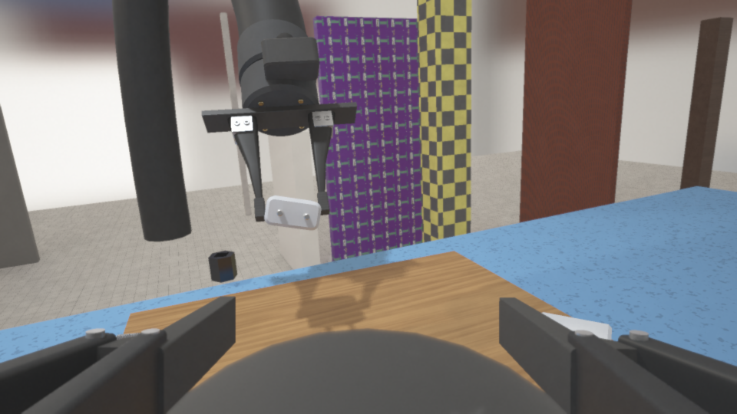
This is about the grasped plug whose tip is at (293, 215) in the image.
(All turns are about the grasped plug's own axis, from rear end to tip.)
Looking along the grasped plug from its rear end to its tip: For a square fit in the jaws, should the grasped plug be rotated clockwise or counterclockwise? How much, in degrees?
Clockwise, 14.0°

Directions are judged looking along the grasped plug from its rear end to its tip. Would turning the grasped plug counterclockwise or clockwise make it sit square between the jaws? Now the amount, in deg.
Clockwise, 14.0°
